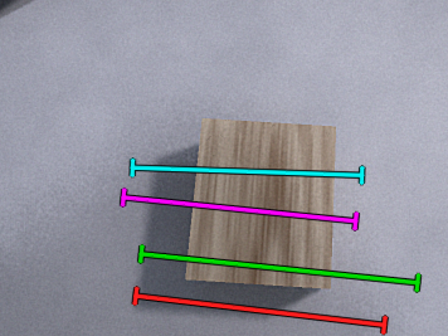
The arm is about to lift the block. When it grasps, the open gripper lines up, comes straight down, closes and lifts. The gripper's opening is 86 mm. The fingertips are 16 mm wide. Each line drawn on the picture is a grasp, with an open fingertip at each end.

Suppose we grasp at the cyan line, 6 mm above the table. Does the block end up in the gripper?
Yes.
